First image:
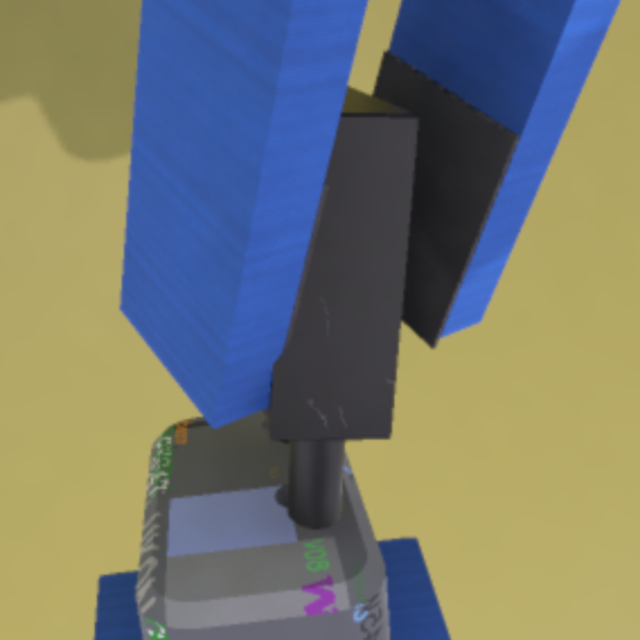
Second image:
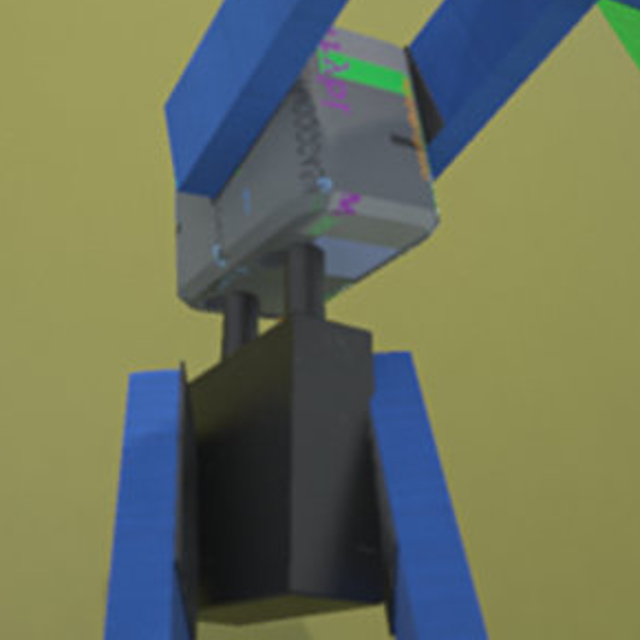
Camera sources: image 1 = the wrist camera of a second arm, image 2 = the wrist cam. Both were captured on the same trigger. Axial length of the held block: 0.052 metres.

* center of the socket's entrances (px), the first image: (292, 455)
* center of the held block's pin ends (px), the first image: (301, 472)
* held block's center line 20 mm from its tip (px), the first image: (308, 341)
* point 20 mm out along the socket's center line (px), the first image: (280, 334)
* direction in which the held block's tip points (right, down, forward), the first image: [-0.01, 0.95, 0.32]
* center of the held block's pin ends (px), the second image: (271, 275)
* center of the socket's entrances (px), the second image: (248, 282)
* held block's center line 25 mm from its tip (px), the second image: (267, 418)
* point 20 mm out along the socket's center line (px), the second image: (256, 390)
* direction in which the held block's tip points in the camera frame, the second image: [0.05, -0.80, 0.59]
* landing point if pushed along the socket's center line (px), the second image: (270, 263)
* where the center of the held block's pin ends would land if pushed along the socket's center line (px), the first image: (303, 486)

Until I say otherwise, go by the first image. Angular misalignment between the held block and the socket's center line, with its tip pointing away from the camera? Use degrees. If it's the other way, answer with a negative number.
-0.3

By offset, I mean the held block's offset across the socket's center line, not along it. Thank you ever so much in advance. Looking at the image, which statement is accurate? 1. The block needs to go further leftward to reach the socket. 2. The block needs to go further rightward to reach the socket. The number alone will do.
1

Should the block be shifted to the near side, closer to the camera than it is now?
No

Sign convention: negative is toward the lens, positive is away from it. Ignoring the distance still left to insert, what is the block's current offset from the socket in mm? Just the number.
-9.3

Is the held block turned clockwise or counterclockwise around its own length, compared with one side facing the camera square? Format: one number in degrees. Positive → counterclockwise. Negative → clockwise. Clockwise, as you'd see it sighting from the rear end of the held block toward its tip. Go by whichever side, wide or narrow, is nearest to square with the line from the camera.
8.9

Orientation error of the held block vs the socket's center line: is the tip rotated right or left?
left

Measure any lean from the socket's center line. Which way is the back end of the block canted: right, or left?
It's canted right.

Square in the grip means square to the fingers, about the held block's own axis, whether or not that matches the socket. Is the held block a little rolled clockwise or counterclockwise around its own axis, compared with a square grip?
clockwise

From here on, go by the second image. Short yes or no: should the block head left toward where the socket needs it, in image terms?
Yes

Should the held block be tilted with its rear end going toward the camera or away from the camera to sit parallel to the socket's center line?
away

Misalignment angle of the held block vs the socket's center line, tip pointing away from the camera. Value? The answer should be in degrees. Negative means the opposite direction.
4.0
